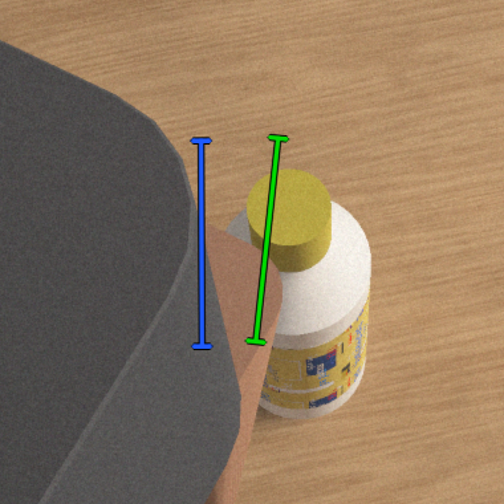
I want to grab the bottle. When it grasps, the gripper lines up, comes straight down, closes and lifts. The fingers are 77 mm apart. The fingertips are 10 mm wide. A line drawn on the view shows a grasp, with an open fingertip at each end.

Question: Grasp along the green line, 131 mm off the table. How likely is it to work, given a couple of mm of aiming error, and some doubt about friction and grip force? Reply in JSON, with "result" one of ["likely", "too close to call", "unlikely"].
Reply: {"result": "likely"}
